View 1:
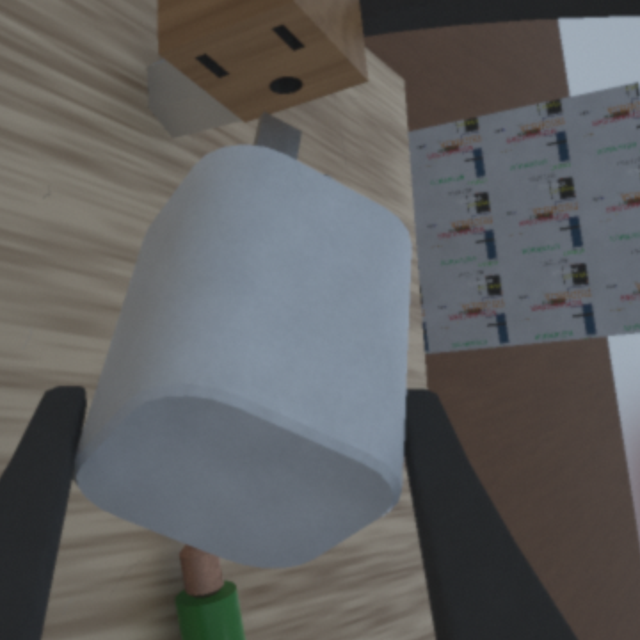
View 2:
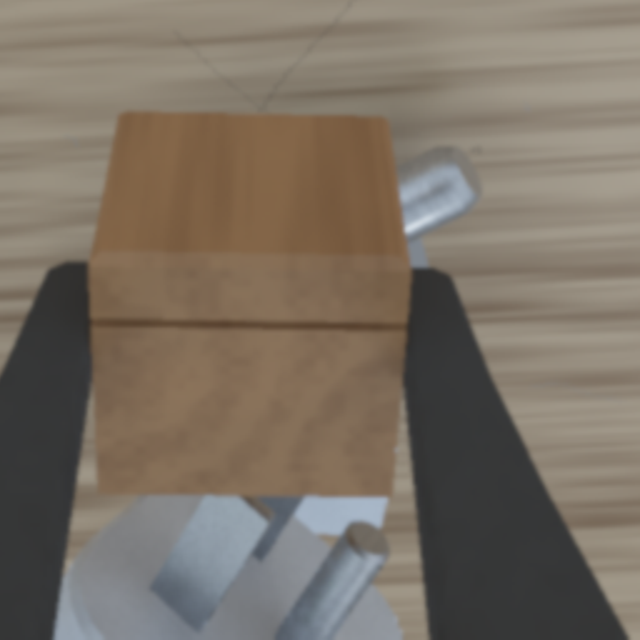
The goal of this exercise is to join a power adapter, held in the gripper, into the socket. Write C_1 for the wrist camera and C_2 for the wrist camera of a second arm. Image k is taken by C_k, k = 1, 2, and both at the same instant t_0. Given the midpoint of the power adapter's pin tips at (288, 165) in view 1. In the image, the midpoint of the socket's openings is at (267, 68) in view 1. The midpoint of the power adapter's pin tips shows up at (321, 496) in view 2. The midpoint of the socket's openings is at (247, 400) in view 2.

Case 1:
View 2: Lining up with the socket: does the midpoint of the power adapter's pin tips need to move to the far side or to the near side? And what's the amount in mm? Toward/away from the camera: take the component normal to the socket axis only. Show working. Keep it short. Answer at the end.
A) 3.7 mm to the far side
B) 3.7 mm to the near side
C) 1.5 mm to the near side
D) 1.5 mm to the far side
View 2: leading end at (321, 496), socket at (247, 400)
View 1: leading end at (288, 165), socket at (267, 68)
Let g be the gap along the axis, d the offset away from view 2's camera, and s the offset to the right in view 2
s ≈ 7.2 mm
In view 2 it looks 8.6 mm out along the axis: 0.73 g - 0.68 d + 0.03 s = 8.6
In view 1 it looks 14.6 mm out along the axis: 0.84 g + 0.26 d + 0.47 s = 14.6
Solving: g = 12.9 mm, d = 1.5 mm
Final answer: C

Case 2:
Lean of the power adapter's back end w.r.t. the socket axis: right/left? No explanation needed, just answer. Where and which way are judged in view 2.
Left

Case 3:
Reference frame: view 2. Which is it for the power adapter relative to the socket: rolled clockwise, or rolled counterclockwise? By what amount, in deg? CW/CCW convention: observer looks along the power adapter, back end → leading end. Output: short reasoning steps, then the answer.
Across its leading end, its midline runs from (255, 440) to (389, 555)
Matched to the socket, that would run from (243, 468) to (397, 523)
So it's rolled about 31° counterclockwise
Final answer: 31° counterclockwise

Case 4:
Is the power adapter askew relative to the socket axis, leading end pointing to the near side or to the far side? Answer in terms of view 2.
Far side
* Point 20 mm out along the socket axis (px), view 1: (275, 189)
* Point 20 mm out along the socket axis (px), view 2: (244, 560)
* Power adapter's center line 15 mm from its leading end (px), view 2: (254, 599)
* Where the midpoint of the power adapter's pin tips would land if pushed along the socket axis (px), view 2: (326, 392)
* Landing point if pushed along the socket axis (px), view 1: (283, 91)

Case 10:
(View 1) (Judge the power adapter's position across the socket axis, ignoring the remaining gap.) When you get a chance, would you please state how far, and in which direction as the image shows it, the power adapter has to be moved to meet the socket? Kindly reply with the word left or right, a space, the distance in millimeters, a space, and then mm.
left 2.1 mm

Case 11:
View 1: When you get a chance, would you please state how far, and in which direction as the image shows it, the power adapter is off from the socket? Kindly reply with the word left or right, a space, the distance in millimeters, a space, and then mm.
right 2.1 mm
